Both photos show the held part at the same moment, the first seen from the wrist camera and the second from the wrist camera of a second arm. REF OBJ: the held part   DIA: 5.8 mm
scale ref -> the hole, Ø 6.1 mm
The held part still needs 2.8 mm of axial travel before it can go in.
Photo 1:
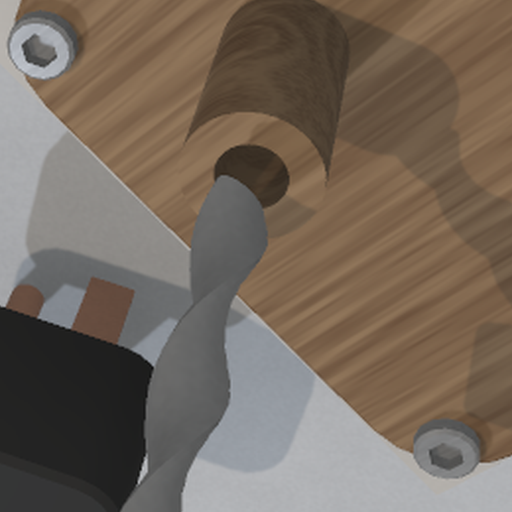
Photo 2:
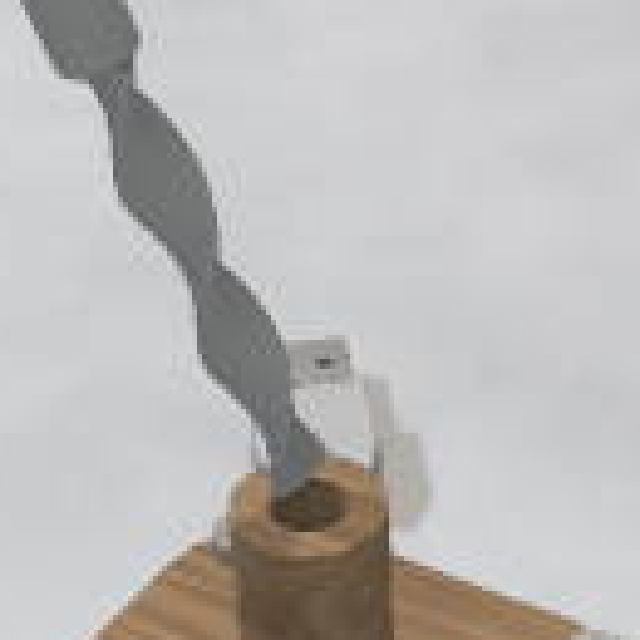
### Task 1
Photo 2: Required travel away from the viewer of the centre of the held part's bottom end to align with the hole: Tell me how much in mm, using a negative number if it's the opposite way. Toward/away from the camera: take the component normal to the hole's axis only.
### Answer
0
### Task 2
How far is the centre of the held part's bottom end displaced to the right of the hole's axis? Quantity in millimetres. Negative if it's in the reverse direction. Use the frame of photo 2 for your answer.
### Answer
0
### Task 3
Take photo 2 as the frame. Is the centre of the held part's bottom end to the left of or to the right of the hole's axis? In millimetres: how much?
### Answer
0 mm
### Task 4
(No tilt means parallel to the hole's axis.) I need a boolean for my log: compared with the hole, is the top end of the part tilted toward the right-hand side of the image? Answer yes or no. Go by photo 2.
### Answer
no
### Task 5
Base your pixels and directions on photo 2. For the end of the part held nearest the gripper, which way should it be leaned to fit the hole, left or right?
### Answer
right
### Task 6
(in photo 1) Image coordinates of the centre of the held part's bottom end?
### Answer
(240, 198)
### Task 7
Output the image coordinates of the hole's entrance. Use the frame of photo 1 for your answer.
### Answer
(251, 177)
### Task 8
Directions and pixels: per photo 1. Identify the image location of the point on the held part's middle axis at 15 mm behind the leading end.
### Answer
(200, 351)
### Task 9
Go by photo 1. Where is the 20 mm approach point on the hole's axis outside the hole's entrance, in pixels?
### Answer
(212, 323)
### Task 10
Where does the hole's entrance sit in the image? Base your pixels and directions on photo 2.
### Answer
(308, 504)
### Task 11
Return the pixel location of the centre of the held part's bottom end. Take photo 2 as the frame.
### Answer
(300, 472)
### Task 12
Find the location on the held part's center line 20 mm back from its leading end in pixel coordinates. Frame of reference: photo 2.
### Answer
(199, 262)
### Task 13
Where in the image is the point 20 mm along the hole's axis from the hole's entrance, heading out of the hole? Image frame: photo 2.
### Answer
(295, 281)
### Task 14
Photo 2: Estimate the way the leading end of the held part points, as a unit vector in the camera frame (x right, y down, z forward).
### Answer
[0.28, 0.80, 0.54]
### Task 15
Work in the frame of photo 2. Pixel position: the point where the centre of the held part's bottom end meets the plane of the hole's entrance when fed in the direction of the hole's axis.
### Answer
(301, 501)
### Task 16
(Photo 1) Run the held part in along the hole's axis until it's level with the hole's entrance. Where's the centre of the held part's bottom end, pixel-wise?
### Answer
(245, 180)
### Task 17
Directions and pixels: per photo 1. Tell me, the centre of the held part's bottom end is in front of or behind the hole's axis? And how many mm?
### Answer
0 mm
